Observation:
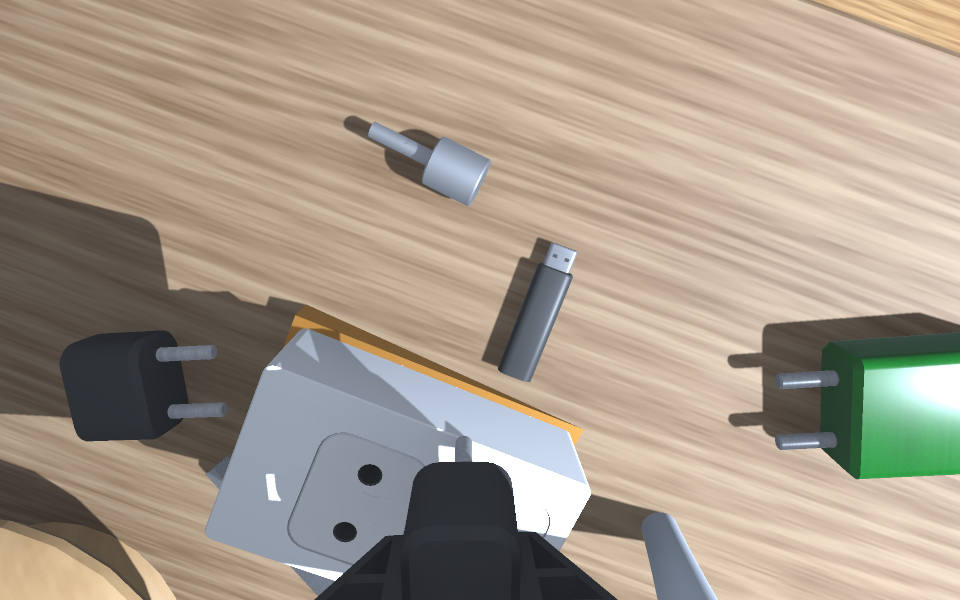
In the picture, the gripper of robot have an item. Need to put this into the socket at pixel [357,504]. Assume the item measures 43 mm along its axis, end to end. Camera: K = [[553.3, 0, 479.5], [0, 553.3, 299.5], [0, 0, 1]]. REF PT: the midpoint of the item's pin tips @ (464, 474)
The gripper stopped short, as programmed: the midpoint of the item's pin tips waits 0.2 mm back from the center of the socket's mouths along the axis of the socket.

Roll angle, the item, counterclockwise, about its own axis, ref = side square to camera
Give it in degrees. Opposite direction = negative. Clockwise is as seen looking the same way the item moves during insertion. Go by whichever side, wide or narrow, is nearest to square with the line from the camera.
1.8
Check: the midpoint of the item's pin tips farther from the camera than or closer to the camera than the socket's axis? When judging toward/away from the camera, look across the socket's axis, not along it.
Closer
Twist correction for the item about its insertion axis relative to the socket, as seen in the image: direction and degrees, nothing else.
clockwise 23.9°
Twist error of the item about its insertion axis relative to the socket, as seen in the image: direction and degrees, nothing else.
counterclockwise 23.9°
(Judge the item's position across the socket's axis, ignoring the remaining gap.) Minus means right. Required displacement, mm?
26.8 mm
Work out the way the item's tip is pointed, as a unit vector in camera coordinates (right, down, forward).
[-0.01, -0.26, 0.97]
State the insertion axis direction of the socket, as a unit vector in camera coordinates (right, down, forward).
[-0.03, -0.26, 0.97]
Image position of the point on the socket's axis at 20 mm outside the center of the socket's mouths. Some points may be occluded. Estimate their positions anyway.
(341, 556)
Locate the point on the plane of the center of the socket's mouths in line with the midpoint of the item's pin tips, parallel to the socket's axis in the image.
(464, 474)
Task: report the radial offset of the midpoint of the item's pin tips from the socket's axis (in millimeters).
29.9 mm
